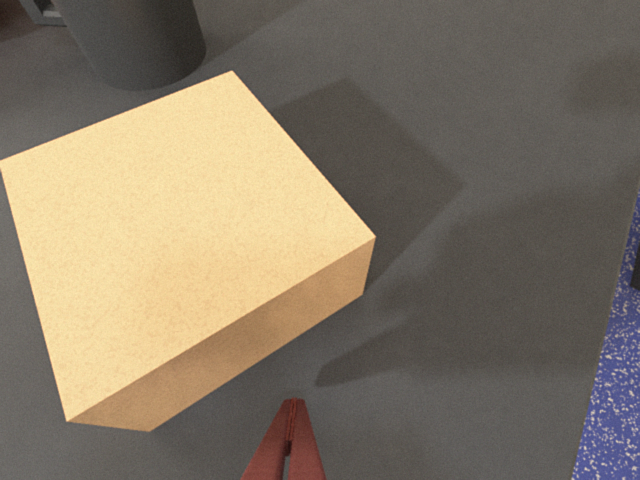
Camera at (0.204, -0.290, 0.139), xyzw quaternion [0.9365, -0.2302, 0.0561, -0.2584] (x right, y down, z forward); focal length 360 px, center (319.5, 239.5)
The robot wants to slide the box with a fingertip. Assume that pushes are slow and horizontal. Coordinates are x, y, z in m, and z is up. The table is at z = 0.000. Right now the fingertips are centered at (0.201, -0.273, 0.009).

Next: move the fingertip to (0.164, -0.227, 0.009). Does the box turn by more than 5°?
Yes

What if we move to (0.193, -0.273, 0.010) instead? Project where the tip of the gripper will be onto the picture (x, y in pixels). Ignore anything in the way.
(272, 416)
